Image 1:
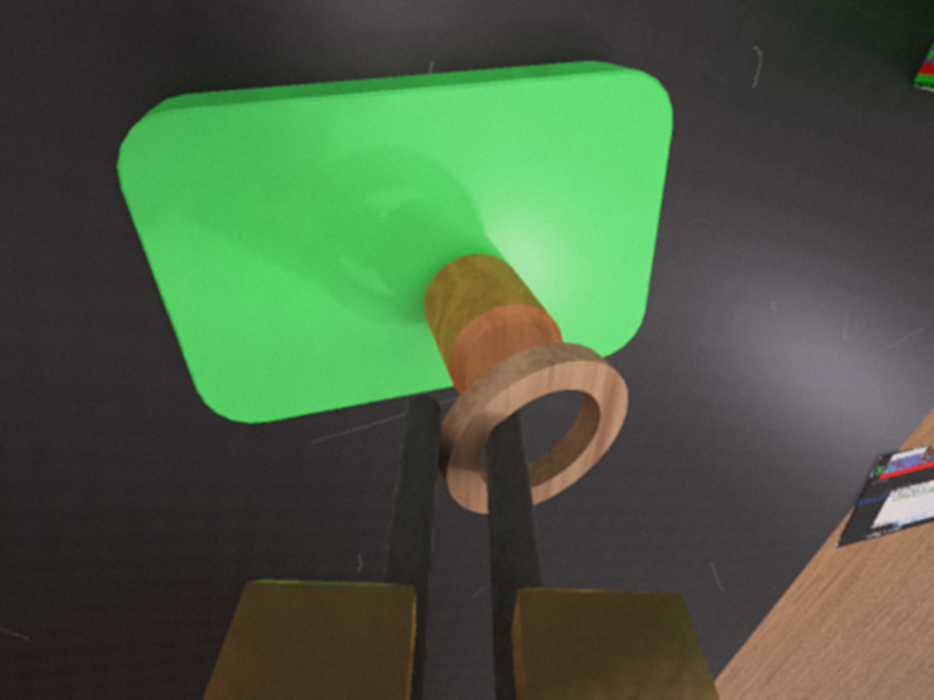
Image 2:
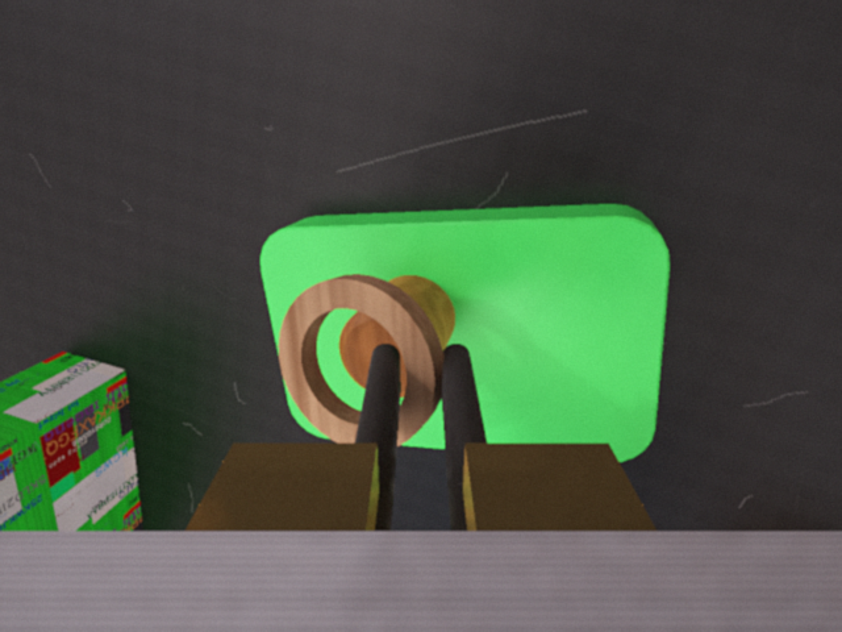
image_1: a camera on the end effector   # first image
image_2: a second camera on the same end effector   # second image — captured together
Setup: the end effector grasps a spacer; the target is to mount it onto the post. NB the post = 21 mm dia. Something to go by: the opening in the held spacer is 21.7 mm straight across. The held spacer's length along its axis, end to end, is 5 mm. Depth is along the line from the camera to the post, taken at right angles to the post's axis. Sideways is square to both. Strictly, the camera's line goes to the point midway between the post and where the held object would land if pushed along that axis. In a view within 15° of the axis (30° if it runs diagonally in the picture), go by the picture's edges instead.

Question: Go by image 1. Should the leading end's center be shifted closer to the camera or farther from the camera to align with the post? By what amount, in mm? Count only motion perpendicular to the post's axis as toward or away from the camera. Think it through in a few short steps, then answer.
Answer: Image 1: leading end at (526, 422), post at (510, 364)
Image 2: leading end at (365, 359), post at (382, 358)
Let g be the gap along the axis, d the offset away from image 1's camera, and s the offset to the right in image 1
s ≈ -2.5 mm
In image 1 it looks 9.4 mm out along the axis: 0.63 g + 0.78 d + 0.02 s = 9.4
In image 2 it looks 1.9 mm out along the axis: 0.55 g - 0.4 d + 0.74 s = 1.9
Solving: g = 9.8 mm, d = 4.2 mm
Answer: closer, 4.2 mm
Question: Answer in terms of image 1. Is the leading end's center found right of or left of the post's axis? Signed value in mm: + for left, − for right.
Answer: 2.5
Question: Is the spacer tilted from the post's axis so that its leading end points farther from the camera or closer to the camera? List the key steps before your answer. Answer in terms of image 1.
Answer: If it were straight, the spacer would be seen about 45° from end-on
It's seen about 55° from end-on
Its back end leans 55 - 45 = 10° farther from the camera, so its leading end points closer to the camera
Answer: closer
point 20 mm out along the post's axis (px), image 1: (555, 439)
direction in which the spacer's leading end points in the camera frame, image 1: [-0.41, -0.58, 0.70]
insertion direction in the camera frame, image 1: [-0.26, -0.52, 0.81]
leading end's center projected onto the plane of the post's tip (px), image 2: (383, 337)
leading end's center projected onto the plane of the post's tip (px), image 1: (506, 386)
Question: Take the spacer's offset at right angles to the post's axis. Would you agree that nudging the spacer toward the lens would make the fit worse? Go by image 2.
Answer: Yes
